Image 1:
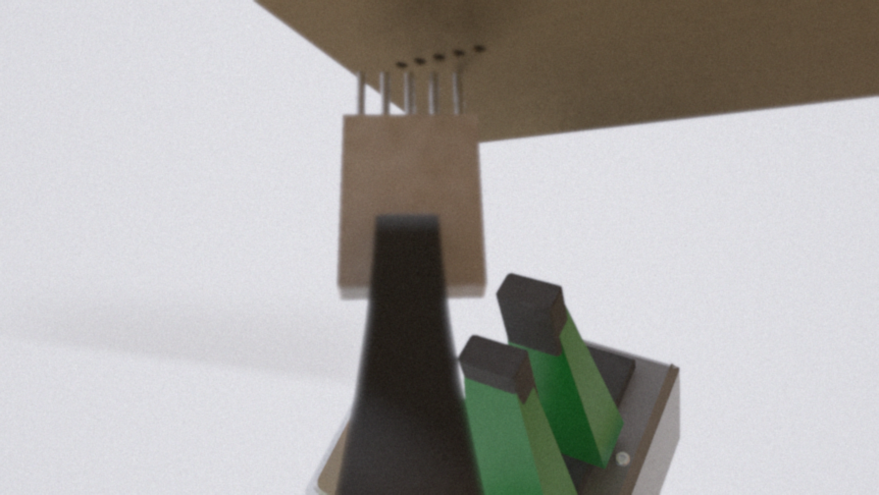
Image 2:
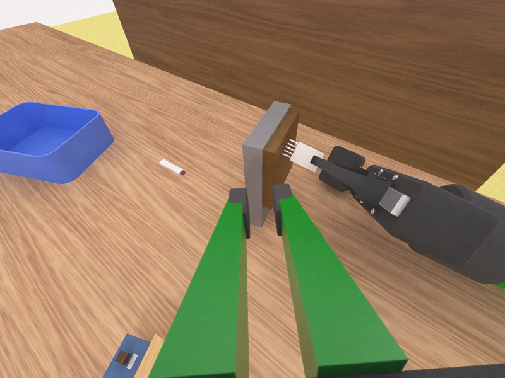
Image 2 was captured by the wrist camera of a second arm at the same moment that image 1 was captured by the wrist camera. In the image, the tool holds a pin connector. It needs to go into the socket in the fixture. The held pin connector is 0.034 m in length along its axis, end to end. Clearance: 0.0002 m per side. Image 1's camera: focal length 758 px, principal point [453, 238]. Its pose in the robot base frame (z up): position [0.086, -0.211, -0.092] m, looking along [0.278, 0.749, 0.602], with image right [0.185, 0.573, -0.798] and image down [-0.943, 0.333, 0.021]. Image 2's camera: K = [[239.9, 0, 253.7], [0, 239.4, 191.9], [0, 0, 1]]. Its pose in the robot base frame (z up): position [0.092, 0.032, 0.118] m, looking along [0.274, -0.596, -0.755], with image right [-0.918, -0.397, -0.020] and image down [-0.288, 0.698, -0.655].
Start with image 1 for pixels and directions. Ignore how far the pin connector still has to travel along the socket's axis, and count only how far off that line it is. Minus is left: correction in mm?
3.6 mm

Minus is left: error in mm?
-3.6 mm

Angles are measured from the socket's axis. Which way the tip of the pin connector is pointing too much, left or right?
It points too much to the left.

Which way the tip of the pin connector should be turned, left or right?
It should be turned to the right.

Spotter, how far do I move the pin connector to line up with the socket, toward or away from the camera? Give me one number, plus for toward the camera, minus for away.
+3.4 mm

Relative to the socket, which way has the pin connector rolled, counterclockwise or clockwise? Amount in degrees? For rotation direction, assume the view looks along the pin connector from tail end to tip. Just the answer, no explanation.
clockwise, 38 degrees

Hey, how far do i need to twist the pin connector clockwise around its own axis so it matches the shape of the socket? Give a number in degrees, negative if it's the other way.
-38

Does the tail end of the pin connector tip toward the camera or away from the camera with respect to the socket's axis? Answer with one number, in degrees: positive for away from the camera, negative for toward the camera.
-12

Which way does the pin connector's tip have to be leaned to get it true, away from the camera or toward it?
Toward
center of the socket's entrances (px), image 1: [439, 57]
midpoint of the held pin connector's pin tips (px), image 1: [409, 74]
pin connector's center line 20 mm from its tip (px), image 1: [411, 194]
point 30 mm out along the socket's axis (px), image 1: [395, 259]
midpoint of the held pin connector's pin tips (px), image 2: [285, 146]
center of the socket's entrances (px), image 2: [283, 150]
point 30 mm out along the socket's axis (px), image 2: [315, 158]
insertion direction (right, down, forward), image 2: [-0.92, -0.29, 0.27]
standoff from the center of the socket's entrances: 1.8 mm
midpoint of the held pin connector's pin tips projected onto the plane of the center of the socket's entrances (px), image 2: [284, 146]
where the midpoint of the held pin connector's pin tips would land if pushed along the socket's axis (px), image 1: [412, 63]
